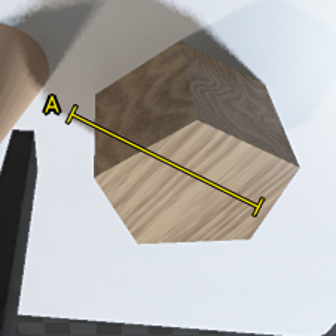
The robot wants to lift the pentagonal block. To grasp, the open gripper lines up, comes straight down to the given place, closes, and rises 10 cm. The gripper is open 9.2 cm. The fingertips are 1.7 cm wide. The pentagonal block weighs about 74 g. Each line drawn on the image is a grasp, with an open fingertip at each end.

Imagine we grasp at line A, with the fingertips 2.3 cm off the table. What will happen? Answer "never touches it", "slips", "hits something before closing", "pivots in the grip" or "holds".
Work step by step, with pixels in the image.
Open fingertips: (71, 114) and (258, 206)
Way in: clear.
The fingers overlap it by 1.7 cm from their tips.
Width at the pads: 6.7 cm
Once gripped, the pads press on it head-on.
Weight: about 74 g
Center of mass: (186, 147), 0.8 cm horizontally from the middle of where it's gripped
The pads can hold that.
Answer: holds
